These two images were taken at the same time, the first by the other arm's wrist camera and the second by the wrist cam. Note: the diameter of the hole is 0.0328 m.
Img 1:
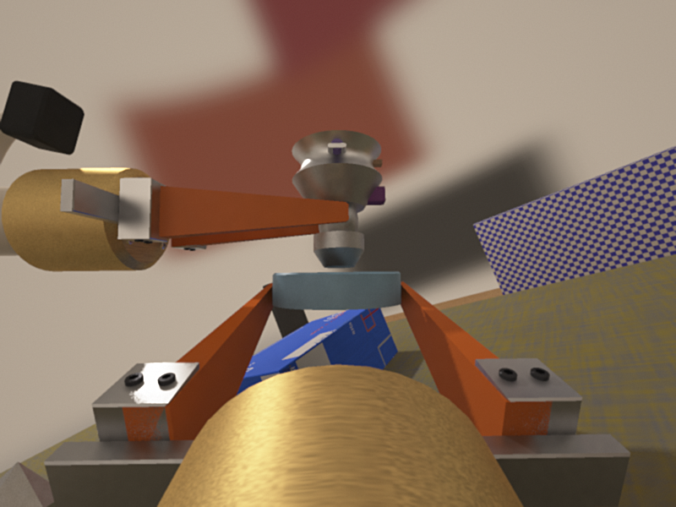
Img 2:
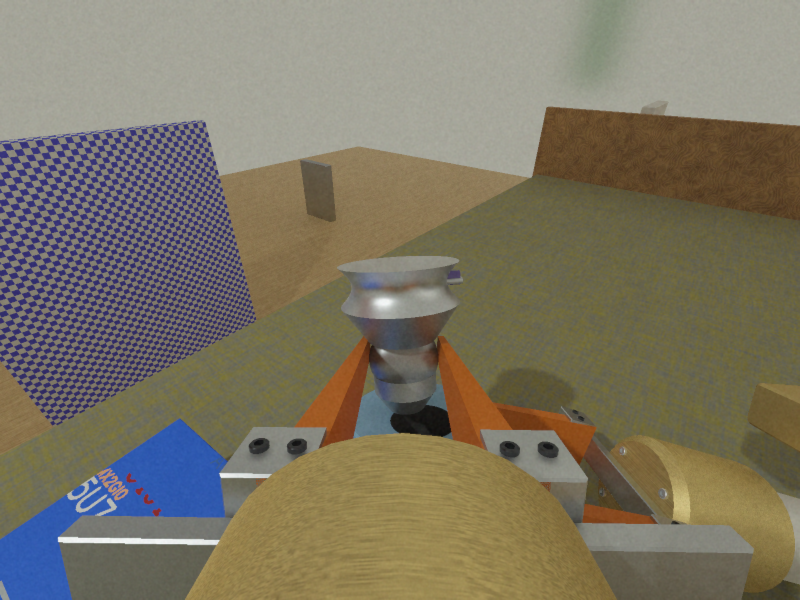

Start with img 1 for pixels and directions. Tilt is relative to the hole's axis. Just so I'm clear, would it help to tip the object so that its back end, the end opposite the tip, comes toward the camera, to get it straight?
Yes
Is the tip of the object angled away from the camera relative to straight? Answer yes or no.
no
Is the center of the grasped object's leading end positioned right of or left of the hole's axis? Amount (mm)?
9 mm right
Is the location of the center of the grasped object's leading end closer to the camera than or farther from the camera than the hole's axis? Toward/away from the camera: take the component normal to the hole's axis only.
farther
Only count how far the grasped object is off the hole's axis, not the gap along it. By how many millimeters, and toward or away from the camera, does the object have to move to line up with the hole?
8 mm toward the camera.
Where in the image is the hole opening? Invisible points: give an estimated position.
x=323, y=272
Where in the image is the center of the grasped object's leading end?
x=339, y=267
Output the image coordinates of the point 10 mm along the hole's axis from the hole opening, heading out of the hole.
x=323, y=255
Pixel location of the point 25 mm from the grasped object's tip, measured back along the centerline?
x=338, y=227
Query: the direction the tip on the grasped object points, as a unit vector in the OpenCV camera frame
[0.02, 0.99, -0.13]
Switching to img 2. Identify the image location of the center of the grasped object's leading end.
x=406, y=405
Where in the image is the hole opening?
x=422, y=420
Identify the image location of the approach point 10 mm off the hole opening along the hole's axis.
x=423, y=402
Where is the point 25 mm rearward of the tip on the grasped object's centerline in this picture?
x=403, y=360
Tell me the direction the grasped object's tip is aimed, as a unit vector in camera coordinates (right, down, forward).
[0.06, 0.97, 0.22]
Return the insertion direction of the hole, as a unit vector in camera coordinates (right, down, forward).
[-0.01, 0.98, 0.21]
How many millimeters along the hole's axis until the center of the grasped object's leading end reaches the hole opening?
3 mm
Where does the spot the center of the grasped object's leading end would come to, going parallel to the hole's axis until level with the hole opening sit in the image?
x=406, y=411
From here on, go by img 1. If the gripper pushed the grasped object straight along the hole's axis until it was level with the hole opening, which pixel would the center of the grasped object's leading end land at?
x=339, y=272
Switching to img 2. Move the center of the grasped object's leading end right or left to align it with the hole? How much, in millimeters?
8 mm right
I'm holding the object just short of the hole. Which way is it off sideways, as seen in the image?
Left.
